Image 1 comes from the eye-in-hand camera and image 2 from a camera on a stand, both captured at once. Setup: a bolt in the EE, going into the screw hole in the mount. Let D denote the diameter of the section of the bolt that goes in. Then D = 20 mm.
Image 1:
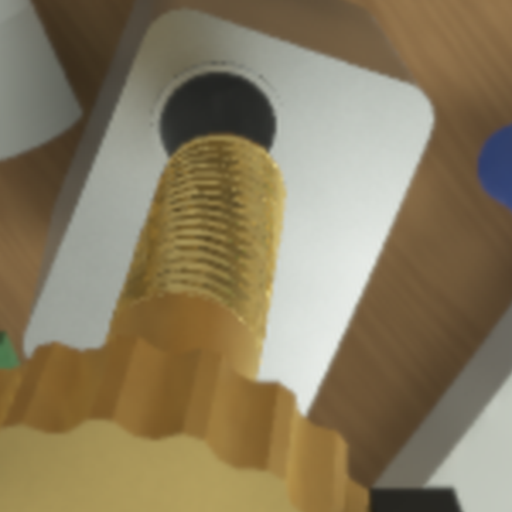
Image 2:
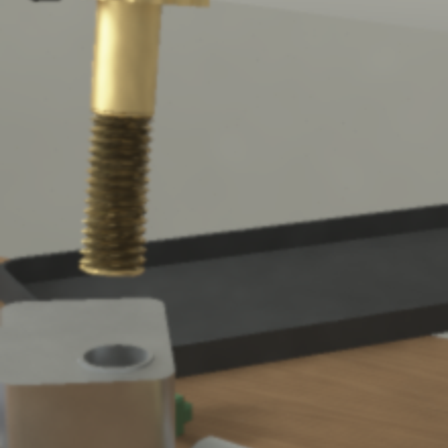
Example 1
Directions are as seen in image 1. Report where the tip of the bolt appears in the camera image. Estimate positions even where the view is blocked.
(223, 188)

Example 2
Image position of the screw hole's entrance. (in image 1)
(217, 127)

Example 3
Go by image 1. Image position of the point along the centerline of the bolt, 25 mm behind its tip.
(205, 263)

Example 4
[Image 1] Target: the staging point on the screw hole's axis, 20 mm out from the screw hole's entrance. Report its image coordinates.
(221, 161)

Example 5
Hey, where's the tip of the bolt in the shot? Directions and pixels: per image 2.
(112, 270)

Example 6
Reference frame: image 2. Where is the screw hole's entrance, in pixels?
(116, 356)

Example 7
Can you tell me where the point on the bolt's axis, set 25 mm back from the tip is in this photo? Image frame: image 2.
(117, 192)

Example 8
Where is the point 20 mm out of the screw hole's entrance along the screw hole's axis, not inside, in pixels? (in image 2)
(114, 297)

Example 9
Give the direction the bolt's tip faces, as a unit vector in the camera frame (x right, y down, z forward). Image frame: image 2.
[-0.11, 0.98, 0.16]

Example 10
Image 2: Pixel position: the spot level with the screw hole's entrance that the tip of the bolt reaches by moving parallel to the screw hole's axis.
(114, 354)

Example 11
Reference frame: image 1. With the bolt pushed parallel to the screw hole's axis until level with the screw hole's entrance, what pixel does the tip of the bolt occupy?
(217, 136)

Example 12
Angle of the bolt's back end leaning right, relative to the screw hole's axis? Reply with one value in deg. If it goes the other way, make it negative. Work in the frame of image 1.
-8

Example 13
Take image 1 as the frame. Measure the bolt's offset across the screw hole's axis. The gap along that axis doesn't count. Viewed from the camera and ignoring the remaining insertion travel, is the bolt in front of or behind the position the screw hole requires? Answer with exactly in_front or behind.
behind

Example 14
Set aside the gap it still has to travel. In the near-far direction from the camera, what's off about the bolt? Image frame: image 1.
It's too far from the camera.

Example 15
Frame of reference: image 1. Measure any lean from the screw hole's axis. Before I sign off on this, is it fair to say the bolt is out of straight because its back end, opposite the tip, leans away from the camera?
Yes

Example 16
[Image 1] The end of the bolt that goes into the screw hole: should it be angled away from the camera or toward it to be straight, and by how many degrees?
Away from the camera, 6°
